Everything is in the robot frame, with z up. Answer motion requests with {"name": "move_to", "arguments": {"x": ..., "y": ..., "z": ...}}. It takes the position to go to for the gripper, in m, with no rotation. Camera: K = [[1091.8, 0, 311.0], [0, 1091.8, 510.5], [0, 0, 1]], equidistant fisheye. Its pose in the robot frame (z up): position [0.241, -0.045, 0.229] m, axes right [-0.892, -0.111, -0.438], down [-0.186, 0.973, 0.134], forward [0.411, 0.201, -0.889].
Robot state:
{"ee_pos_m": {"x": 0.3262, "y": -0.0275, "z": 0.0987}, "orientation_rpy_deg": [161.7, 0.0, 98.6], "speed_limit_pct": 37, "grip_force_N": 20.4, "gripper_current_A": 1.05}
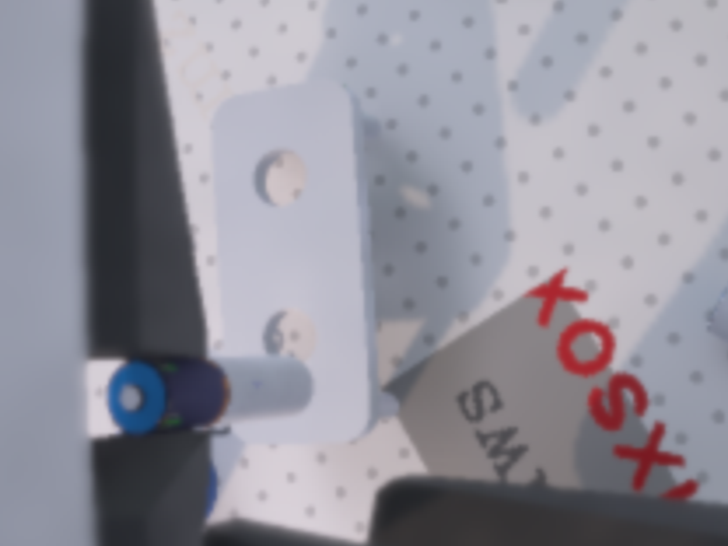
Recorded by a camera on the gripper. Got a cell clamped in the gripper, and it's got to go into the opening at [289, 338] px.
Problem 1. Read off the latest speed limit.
37%
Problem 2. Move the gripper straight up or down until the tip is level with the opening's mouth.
{"name": "move_to", "arguments": {"x": 0.3262, "y": -0.0275, "z": 0.0837}}
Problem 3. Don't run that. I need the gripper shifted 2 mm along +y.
{"name": "move_to", "arguments": {"x": 0.3262, "y": -0.0255, "z": 0.0987}}
